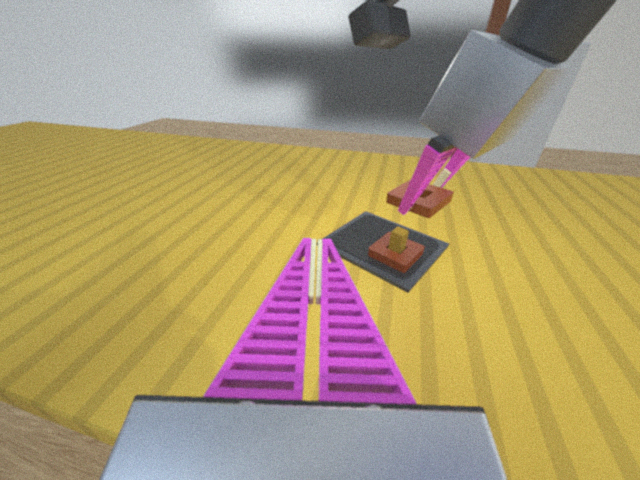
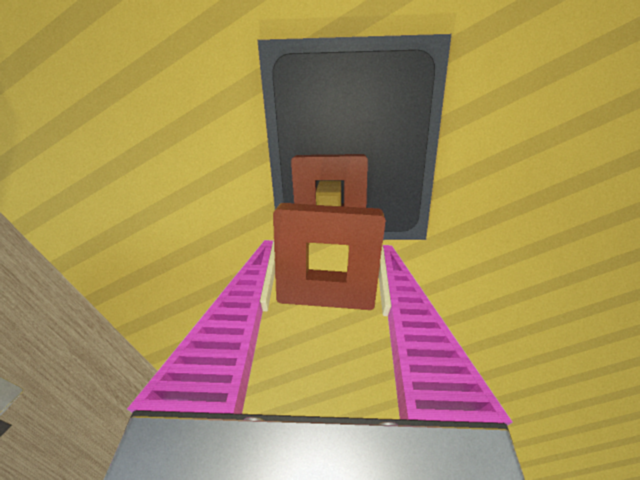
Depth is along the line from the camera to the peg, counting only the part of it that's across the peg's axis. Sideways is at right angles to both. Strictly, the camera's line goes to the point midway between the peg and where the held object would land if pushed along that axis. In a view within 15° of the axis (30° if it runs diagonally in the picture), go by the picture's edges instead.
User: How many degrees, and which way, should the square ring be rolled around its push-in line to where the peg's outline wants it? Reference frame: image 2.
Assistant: 3° counterclockwise.

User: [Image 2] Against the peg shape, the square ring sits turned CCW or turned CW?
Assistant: CW

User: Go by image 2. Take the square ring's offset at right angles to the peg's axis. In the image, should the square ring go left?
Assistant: Yes

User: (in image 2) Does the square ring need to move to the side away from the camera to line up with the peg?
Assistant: No
